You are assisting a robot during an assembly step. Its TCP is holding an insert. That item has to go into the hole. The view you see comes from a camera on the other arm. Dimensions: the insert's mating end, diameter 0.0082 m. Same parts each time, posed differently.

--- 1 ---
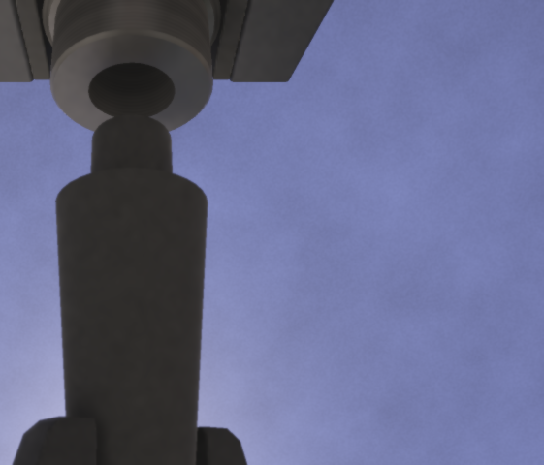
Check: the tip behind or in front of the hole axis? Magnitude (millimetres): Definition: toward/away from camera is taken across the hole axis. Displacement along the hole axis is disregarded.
0 mm
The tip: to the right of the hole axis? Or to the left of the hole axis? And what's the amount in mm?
0 mm
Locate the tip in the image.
(131, 137)
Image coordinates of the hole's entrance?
(131, 93)

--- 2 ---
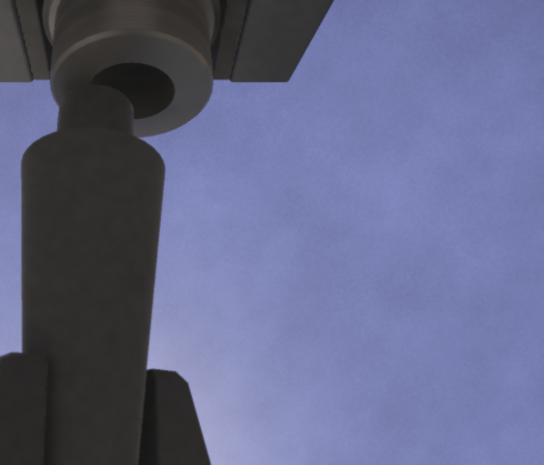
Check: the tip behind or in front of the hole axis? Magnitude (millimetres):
2 mm behind
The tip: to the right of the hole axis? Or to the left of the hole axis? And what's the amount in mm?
4 mm left
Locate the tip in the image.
(96, 109)
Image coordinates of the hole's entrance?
(131, 93)

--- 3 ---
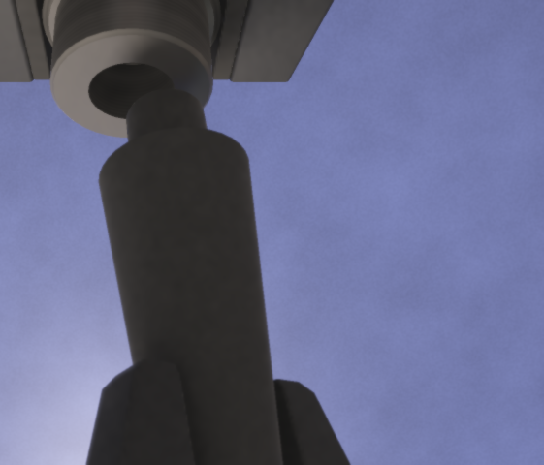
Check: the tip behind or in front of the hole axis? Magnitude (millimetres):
0 mm
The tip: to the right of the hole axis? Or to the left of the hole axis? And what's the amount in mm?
3 mm right
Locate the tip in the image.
(164, 115)
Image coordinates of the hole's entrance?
(131, 93)

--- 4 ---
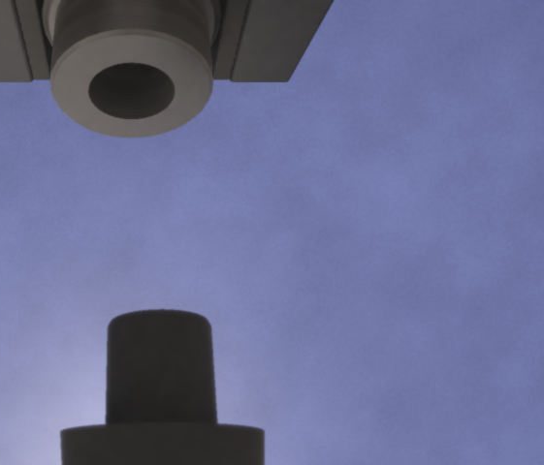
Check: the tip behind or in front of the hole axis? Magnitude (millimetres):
5 mm in front
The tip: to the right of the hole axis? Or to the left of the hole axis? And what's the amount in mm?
2 mm right
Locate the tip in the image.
(159, 323)
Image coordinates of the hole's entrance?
(131, 93)

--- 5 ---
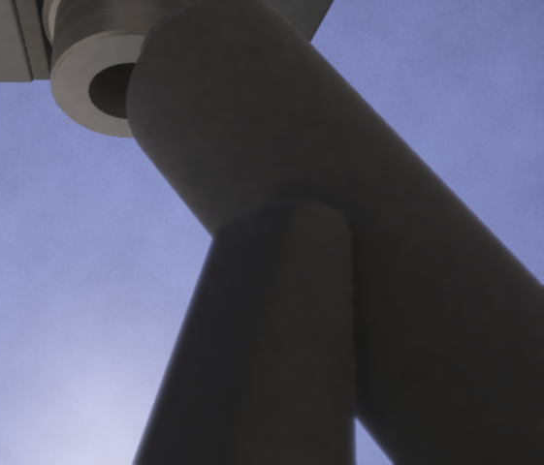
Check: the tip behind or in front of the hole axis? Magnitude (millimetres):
9 mm in front
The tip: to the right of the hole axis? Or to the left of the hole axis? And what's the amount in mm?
5 mm right
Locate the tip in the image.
(181, 53)
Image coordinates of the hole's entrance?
(131, 93)

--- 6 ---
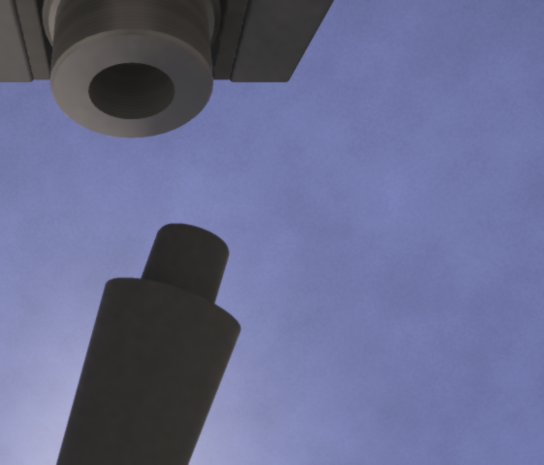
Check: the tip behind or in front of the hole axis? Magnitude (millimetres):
8 mm behind
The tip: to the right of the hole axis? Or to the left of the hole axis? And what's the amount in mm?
6 mm right
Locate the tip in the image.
(193, 241)
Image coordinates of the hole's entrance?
(131, 93)

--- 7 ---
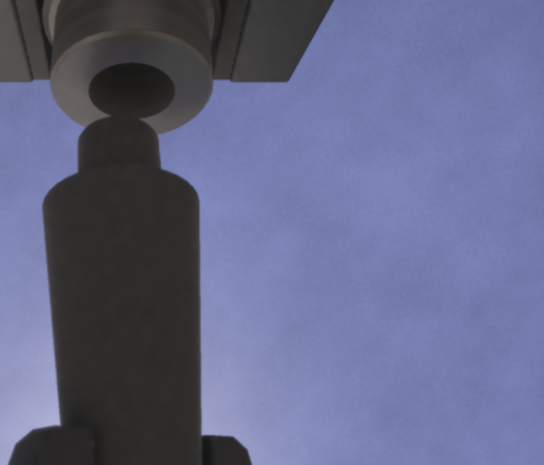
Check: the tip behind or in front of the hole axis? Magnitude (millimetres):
1 mm in front
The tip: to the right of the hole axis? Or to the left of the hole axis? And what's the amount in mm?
1 mm left
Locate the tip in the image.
(118, 141)
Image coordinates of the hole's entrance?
(131, 93)

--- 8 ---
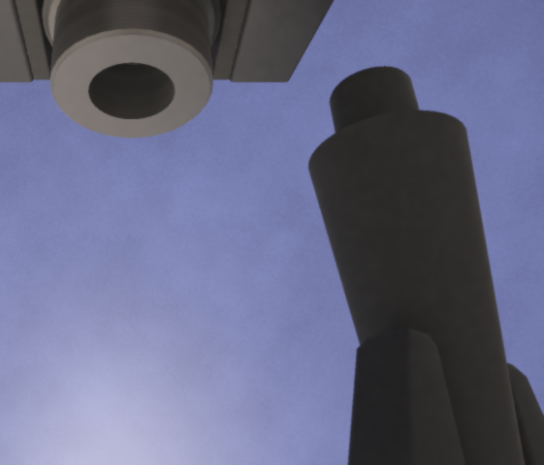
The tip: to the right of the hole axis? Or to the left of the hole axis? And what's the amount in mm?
25 mm right
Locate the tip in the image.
(368, 91)
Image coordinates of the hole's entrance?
(131, 93)
